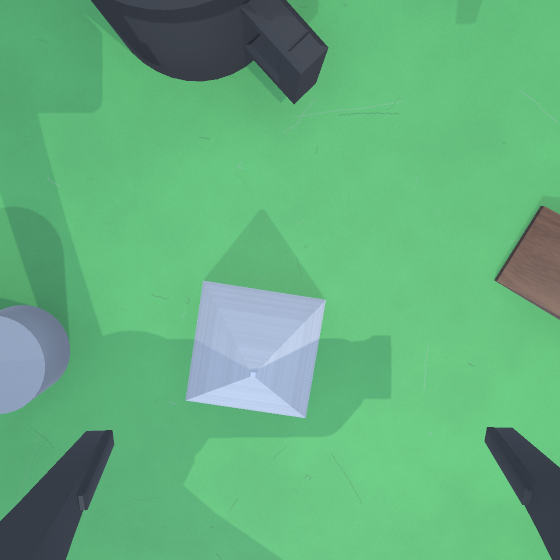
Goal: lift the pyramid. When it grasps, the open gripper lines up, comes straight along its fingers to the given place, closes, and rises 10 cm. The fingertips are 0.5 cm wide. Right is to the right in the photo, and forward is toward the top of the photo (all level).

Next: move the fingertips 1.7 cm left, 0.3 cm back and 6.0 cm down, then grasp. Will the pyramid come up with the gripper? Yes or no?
No

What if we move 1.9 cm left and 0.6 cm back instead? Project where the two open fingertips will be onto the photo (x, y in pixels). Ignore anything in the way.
(46, 458) and (418, 454)
